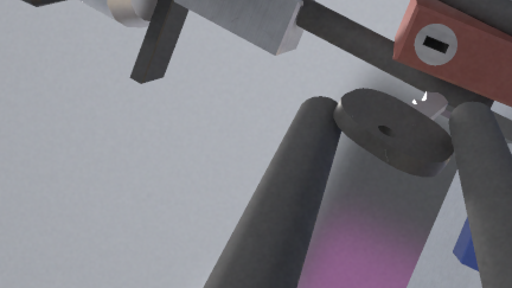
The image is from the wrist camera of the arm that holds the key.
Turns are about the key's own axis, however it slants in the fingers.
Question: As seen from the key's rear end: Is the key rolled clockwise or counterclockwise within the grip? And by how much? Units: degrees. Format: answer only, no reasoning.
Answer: Clockwise, 26°
